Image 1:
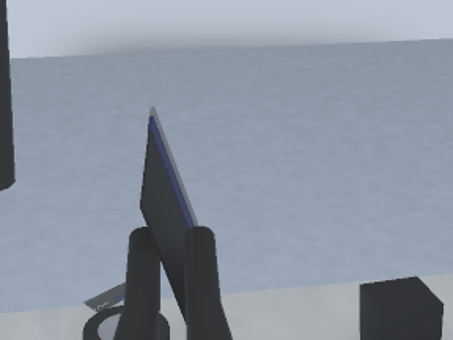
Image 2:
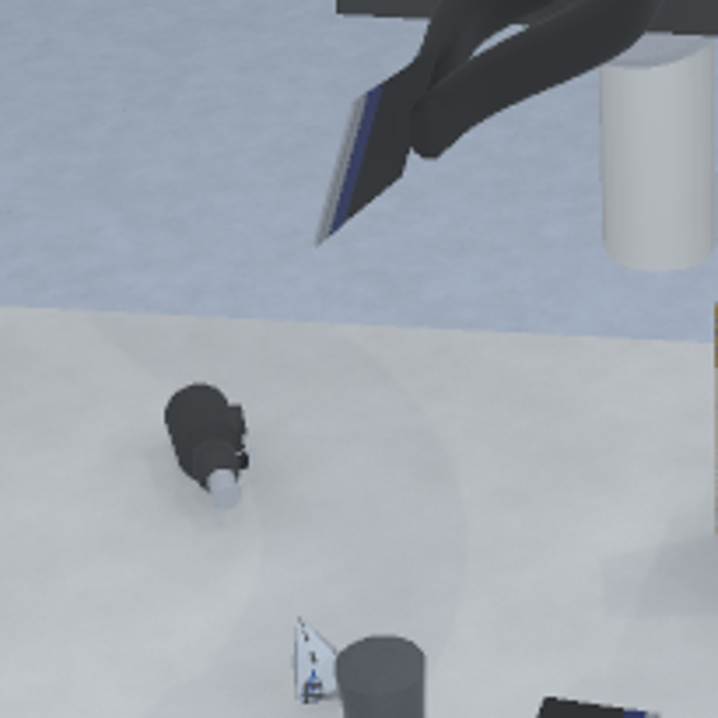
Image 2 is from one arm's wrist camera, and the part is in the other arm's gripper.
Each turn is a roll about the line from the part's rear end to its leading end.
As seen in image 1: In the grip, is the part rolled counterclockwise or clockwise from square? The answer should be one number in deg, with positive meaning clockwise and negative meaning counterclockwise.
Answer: -18
